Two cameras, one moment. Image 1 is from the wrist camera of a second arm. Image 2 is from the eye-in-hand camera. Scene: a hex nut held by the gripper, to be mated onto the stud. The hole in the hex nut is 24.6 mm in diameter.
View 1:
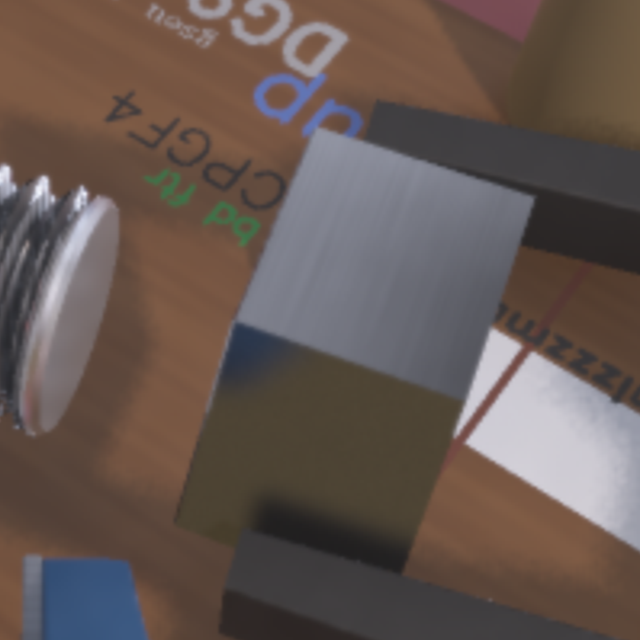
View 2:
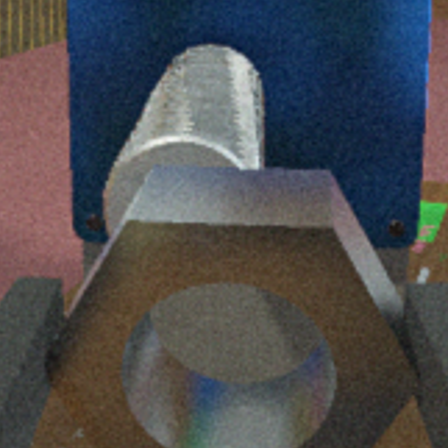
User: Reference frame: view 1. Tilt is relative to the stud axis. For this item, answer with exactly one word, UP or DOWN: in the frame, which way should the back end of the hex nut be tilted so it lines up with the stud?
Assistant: UP

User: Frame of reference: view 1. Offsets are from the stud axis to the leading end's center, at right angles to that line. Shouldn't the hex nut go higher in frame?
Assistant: No

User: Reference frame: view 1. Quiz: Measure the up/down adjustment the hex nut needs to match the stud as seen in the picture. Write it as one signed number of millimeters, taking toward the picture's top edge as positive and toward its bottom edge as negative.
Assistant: -3.8 mm

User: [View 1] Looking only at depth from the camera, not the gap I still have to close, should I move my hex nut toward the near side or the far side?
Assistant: Toward the near side.

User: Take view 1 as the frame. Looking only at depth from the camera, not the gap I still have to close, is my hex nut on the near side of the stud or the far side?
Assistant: It's on the far side.
